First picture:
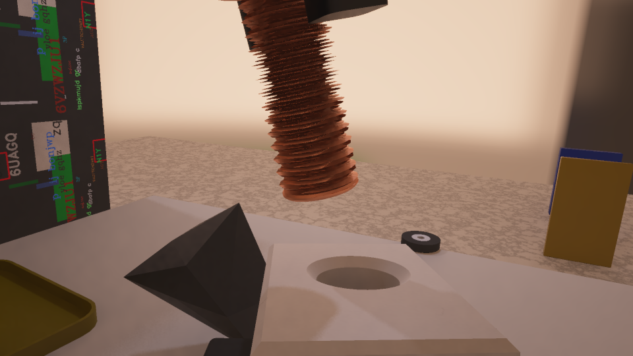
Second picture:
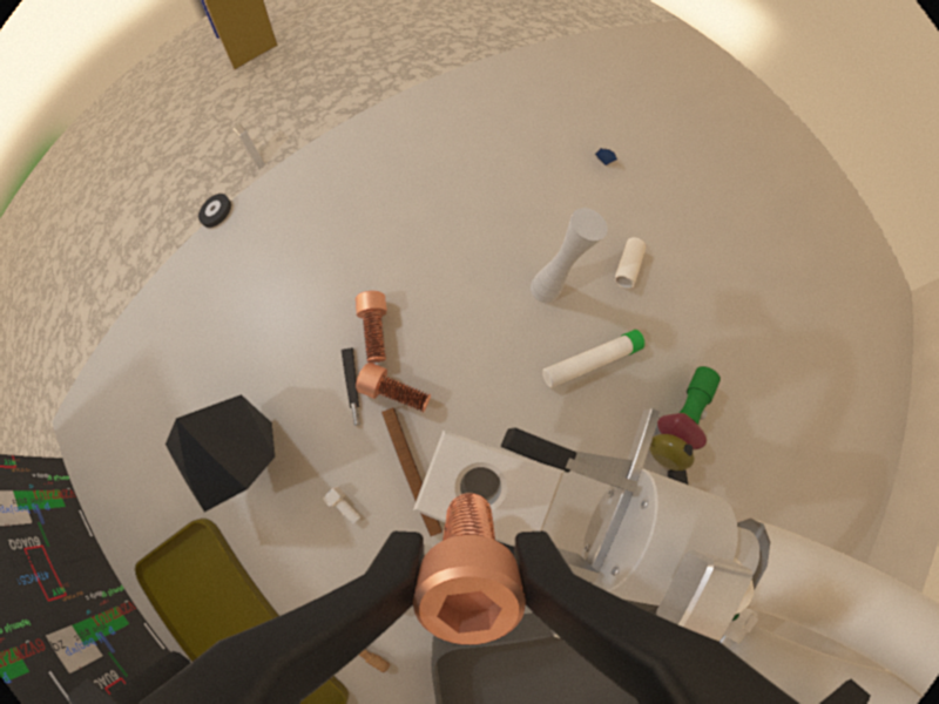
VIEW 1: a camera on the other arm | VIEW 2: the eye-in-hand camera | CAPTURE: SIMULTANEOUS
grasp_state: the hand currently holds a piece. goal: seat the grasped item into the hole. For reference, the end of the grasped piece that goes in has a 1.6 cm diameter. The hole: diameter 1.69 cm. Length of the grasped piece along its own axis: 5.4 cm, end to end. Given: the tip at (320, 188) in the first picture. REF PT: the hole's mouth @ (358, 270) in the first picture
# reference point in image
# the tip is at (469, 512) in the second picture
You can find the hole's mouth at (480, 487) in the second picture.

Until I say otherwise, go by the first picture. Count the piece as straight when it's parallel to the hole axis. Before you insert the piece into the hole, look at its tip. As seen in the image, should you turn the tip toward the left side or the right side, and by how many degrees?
The left side, 12 degrees
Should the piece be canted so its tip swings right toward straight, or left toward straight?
Left
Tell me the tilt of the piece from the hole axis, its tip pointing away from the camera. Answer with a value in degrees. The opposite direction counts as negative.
+10
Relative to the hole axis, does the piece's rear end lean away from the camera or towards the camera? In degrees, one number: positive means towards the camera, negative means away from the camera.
+10
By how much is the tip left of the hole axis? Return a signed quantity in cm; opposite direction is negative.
+0.8
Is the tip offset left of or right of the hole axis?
Left
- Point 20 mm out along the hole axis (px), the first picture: (361, 172)
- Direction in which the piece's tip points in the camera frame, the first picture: [0.20, 0.95, 0.25]
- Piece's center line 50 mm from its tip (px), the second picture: (469, 602)
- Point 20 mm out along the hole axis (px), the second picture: (479, 494)
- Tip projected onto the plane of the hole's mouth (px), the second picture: (471, 504)
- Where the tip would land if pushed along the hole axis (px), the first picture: (319, 269)
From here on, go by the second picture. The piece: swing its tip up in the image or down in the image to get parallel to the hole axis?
Down
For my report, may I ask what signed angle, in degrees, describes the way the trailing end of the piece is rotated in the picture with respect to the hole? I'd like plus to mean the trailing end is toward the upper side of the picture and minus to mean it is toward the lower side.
-15°
